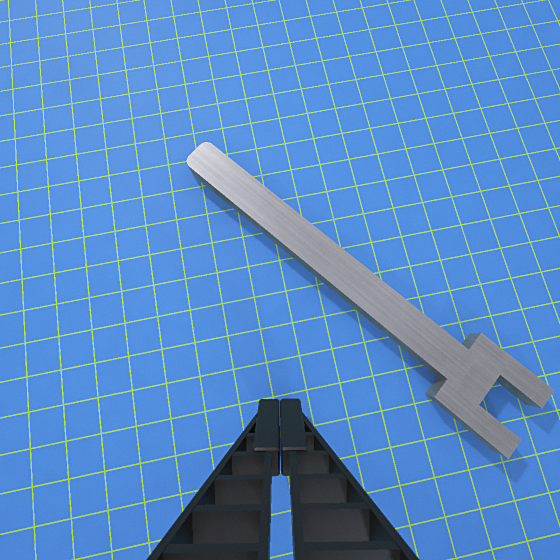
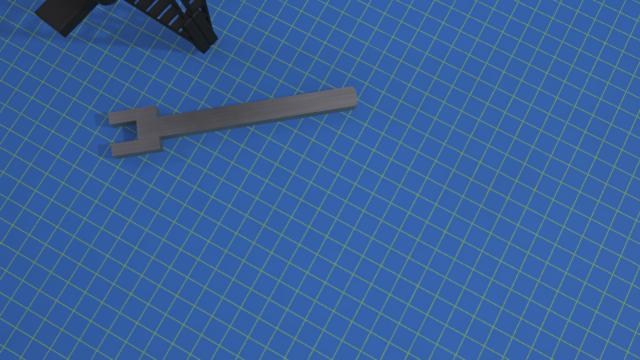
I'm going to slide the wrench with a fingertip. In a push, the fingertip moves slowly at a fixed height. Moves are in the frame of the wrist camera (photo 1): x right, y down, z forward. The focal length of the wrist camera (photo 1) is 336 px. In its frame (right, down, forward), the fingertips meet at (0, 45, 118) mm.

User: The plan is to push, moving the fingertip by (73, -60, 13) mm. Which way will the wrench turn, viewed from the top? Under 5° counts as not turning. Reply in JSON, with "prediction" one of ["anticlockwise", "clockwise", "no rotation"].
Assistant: {"prediction": "anticlockwise"}

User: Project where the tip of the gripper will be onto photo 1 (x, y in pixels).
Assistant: (468, 241)
